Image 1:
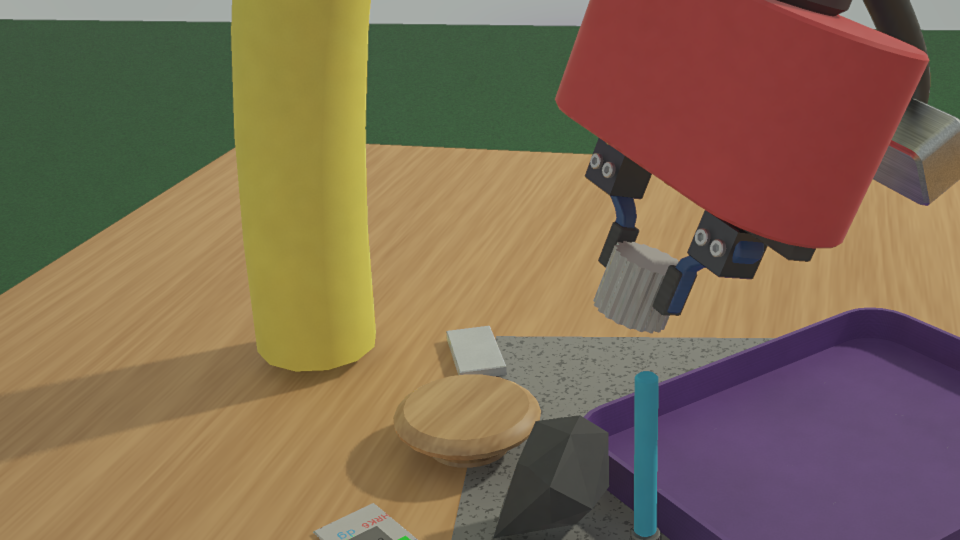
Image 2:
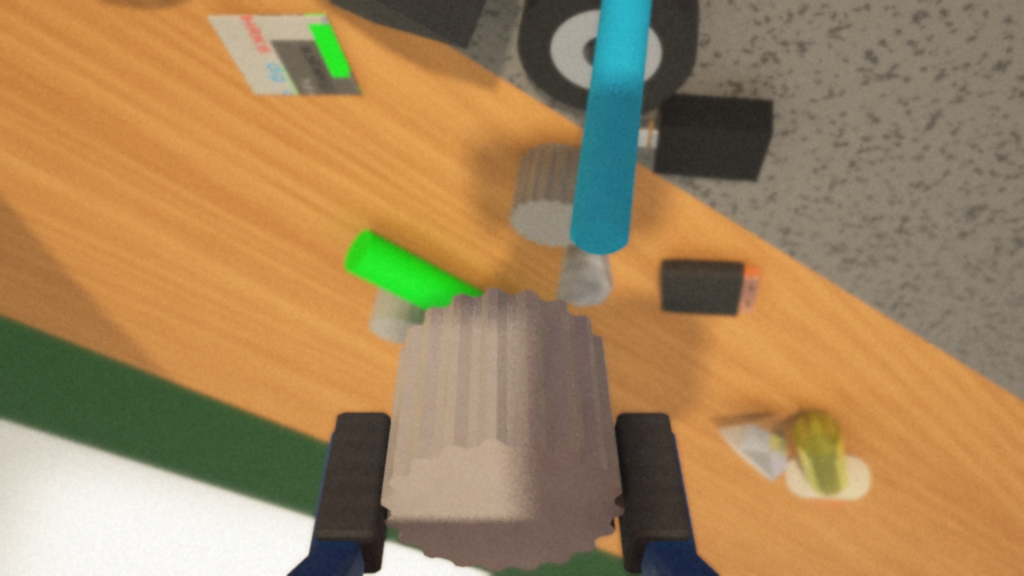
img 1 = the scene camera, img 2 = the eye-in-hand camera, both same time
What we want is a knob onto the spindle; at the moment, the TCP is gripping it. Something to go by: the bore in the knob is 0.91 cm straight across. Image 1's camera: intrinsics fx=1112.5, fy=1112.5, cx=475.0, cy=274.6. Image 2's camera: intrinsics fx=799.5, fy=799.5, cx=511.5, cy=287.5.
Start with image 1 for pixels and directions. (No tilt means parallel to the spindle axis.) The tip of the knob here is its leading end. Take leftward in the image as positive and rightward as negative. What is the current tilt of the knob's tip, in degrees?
20.2°
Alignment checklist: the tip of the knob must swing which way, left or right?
right
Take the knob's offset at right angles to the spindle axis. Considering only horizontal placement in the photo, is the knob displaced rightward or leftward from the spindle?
It's displaced leftward.
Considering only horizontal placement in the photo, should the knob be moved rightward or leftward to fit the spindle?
It should be moved rightward.
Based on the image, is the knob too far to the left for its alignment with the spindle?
Yes
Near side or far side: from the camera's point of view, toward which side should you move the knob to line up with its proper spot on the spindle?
Near side
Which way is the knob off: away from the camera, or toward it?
away
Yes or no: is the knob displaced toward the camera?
No
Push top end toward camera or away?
toward
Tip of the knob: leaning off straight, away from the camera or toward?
Toward
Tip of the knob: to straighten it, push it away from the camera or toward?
Away
